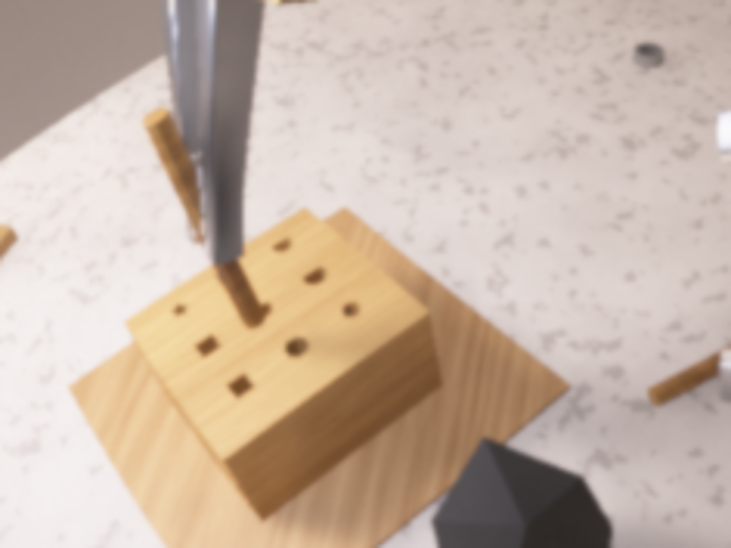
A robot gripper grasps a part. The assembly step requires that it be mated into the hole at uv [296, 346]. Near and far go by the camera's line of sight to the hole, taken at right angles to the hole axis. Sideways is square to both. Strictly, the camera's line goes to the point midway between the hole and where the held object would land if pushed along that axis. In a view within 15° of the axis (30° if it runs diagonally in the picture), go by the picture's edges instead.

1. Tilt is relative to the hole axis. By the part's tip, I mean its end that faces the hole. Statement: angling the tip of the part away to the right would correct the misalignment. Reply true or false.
false
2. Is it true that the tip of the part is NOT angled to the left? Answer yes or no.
yes
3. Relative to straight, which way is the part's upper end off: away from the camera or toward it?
Its upper end is off away from the camera.
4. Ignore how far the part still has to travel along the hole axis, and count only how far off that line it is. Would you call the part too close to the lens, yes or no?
No
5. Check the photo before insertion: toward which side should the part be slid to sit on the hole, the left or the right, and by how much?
The right, 10.8 mm
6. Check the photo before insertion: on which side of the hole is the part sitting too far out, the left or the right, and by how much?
The left, 10.8 mm
